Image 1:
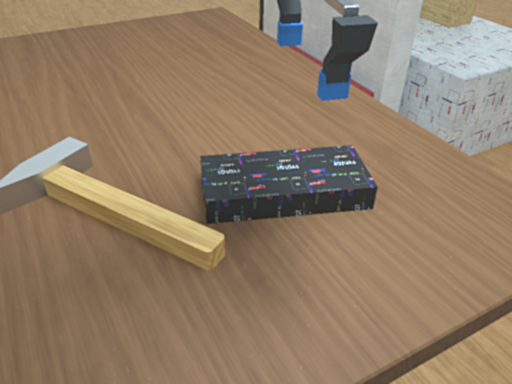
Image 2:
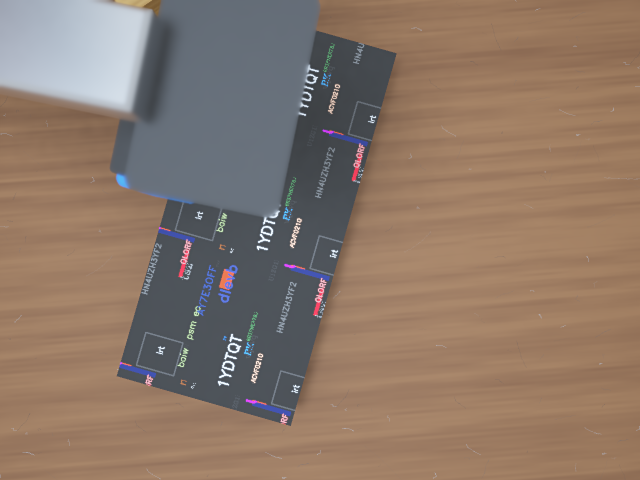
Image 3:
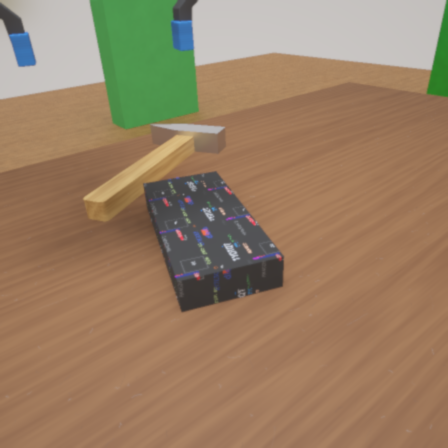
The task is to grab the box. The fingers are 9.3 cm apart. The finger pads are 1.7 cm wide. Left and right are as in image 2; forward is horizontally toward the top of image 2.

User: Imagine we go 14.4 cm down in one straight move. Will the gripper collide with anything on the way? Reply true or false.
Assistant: true
